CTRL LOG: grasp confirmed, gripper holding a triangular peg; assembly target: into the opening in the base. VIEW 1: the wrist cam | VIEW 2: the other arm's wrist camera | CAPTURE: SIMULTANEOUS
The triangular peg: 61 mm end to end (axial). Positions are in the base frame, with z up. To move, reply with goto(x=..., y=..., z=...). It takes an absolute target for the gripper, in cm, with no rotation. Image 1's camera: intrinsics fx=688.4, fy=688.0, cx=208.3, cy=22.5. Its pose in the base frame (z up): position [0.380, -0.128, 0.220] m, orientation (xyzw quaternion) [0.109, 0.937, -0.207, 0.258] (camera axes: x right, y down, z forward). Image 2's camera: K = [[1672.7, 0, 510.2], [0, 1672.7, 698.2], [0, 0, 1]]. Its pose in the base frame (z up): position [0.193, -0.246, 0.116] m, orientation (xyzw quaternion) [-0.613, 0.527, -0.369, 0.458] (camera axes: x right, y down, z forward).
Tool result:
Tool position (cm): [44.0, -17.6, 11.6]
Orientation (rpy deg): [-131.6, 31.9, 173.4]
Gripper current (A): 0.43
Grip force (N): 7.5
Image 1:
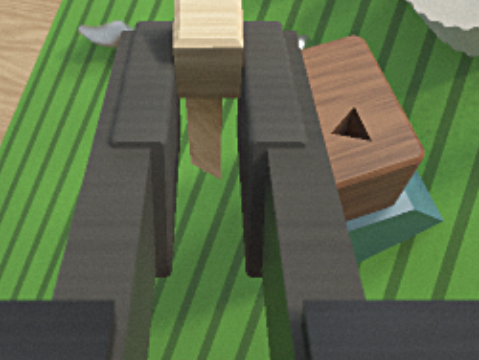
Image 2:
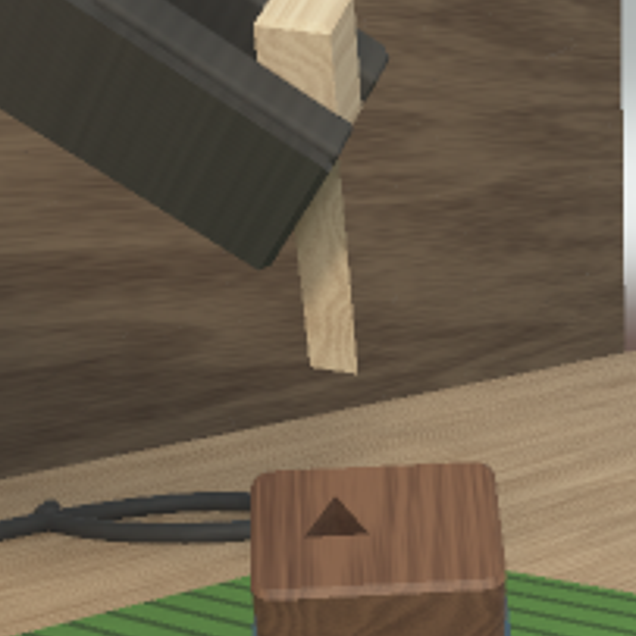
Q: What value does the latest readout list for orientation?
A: [-131.6, 31.9, 173.4]
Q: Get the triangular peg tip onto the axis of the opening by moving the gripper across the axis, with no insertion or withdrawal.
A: goto(x=41.1, y=-18.2, z=9.6)
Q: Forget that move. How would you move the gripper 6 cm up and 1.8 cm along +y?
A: goto(x=44.0, y=-15.8, z=17.6)
